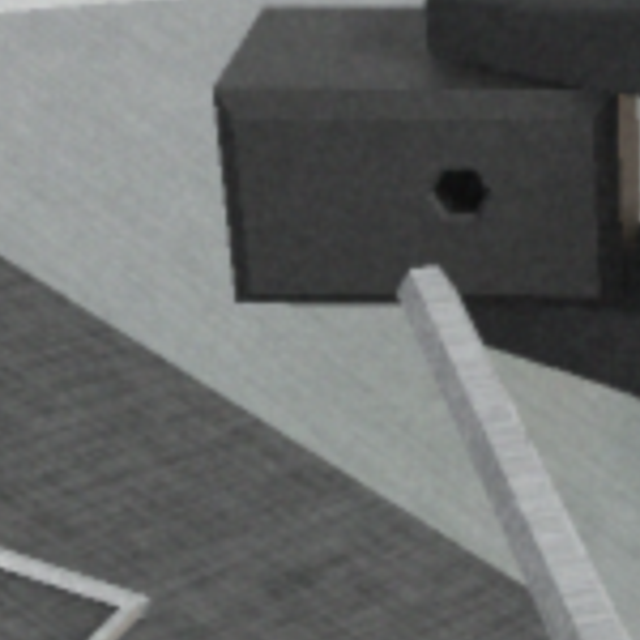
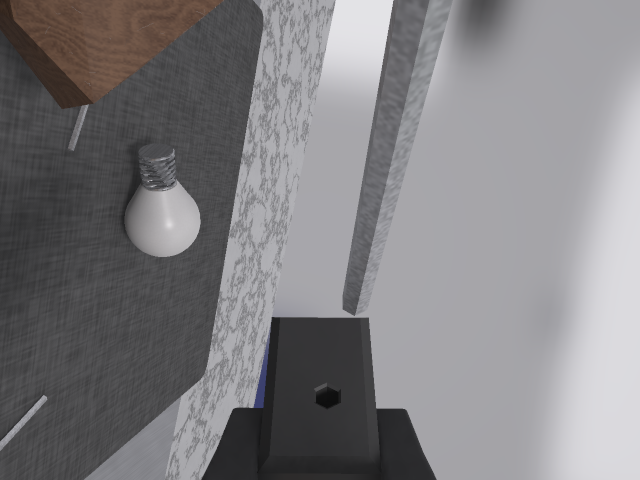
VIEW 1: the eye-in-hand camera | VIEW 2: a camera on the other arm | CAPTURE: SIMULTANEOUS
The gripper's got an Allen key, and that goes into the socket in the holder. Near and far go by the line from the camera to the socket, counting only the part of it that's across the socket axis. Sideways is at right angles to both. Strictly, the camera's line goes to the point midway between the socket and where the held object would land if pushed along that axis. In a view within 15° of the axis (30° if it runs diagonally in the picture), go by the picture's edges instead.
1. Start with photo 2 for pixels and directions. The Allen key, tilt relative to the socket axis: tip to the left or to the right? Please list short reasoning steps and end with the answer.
Tip at (354, 303)
30 mm back along its center line: (398, 107)
If it were straight, that would be at (372, 22)
The difference has a component of 24.0 px to the right
At about 14.8 px/mm, that's 24.0 / 14.8 = 1.6 mm
Its tail end leans asin(1.6 / 30) = 3° that way, so its tip points to the left
So: Left

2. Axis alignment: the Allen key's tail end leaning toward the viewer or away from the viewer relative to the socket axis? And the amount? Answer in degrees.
Toward, 20°

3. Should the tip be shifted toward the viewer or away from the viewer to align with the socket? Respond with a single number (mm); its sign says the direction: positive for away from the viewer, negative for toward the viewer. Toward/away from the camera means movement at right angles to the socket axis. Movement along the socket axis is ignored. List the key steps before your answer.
Photo 2: tip at (354, 303), socket at (327, 395)
Photo 1: tip at (424, 288), socket at (459, 194)
Let g be the gap along the axis, d the offset away from photo 2's camera, and s the offset to the right in photo 2
s ≈ 2.8 mm
In photo 2 it looks 9.6 mm out along the axis: 0.57 g + 0.82 d - 0.03 s = 9.6
In photo 1 it looks -0.1 mm across the axis (right is positive): -0.96 d - 0.3 s = -0.1
Solving: g = 18.1 mm, d = -0.8 mm
So: 0.8

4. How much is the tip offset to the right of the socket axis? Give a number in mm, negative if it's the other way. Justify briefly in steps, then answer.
Tip at (354, 303), socket at (327, 395)
Gap along the axis ≈ 18.3 mm
Pushed straight in, it lands at (348, 401)
Its miss has a component of 21.5 px to the right
Scale that way ≈ 7.73 px/mm
Offset = 21.5 / 7.73 = 2.8 mm
So: 2.8
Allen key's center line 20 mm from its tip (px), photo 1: (504, 457)
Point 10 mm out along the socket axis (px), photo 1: (434, 266)
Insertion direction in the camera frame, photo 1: [0.01, -0.41, 0.91]
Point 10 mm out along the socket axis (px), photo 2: (328, 346)
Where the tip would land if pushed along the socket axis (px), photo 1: (471, 154)
